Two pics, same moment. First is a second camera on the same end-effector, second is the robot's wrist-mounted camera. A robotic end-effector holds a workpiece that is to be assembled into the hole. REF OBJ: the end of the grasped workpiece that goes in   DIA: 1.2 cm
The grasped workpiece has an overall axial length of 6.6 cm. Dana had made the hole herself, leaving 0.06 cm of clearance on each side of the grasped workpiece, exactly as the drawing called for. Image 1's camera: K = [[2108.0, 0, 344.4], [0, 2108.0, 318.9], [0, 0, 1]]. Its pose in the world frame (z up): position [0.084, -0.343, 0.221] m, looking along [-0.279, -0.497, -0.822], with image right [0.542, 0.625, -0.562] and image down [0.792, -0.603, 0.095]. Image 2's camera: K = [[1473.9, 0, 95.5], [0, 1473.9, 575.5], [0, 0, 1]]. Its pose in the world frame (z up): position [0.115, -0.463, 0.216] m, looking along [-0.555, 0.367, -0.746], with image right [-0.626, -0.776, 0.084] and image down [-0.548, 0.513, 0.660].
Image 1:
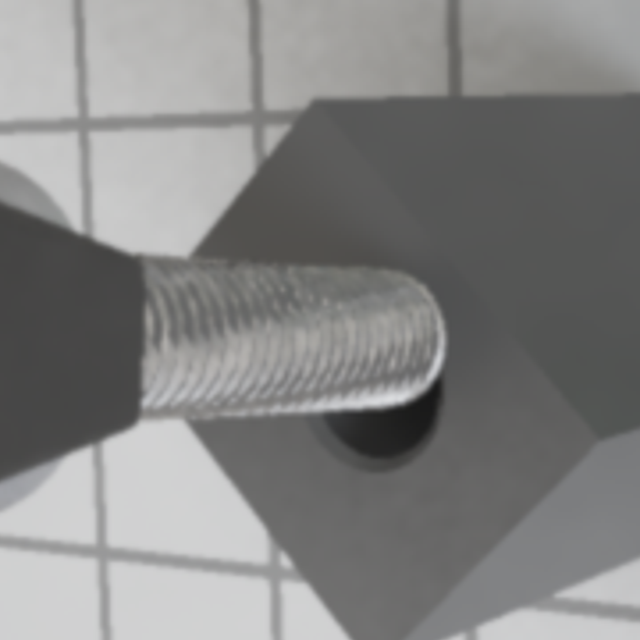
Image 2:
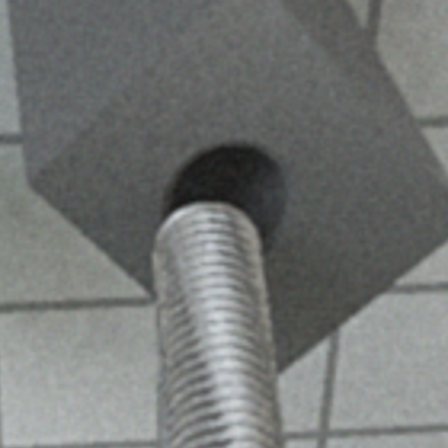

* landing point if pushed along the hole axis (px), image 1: [392, 337]
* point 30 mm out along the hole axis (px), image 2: [278, 355]
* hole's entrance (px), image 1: [369, 385]
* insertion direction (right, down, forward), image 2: [-0.08, -0.66, 0.75]
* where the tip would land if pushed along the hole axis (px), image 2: [205, 241]
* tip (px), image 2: [206, 245]
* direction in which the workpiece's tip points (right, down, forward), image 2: [0.00, -0.74, 0.67]
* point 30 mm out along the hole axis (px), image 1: [148, 433]
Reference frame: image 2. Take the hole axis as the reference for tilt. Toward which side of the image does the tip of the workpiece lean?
Right
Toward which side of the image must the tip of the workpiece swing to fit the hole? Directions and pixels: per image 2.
Left
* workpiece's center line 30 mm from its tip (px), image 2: [222, 426]
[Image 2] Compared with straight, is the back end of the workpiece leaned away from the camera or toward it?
Away from the camera
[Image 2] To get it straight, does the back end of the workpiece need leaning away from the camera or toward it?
Toward the camera
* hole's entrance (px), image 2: [230, 205]
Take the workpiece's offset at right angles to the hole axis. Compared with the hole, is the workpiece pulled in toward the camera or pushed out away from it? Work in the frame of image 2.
Pushed out
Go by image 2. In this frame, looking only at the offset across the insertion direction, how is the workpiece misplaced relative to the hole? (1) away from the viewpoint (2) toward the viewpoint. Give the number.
1
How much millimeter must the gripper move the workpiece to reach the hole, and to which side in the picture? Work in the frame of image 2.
3.8 mm to the right
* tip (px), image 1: [387, 338]
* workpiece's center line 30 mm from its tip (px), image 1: [193, 337]
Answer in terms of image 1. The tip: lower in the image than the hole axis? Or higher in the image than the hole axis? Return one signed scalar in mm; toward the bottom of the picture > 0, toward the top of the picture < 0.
-3.7
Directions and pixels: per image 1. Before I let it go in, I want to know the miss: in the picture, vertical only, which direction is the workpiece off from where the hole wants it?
Up
